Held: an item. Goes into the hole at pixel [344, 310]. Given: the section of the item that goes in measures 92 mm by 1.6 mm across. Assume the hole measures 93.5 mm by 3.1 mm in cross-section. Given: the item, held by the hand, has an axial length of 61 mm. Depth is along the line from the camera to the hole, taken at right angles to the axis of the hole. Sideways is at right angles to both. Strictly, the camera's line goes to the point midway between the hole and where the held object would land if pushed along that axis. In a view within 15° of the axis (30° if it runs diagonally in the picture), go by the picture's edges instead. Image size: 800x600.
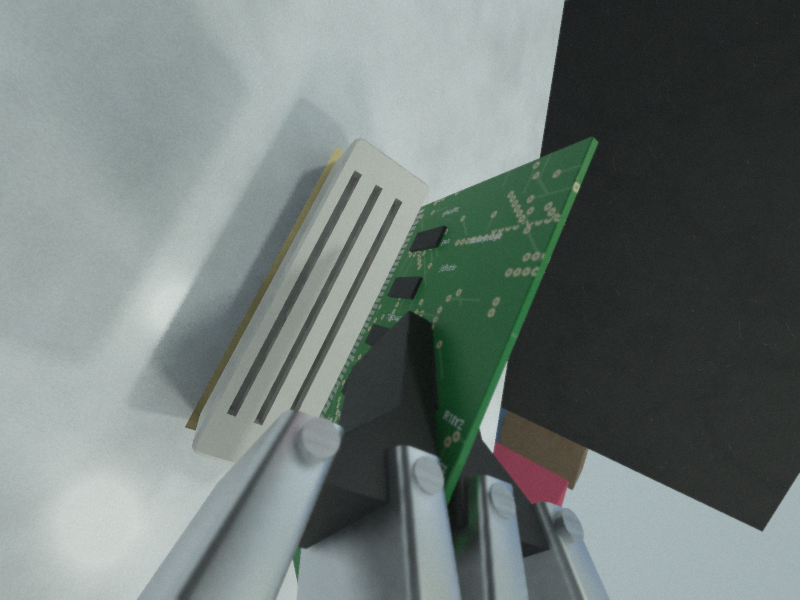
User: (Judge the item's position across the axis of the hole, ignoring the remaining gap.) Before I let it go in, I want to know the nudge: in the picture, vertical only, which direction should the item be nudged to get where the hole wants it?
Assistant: Up
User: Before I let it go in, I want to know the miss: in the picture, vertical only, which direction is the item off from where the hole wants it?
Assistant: Down
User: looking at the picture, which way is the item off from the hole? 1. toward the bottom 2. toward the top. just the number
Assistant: 1
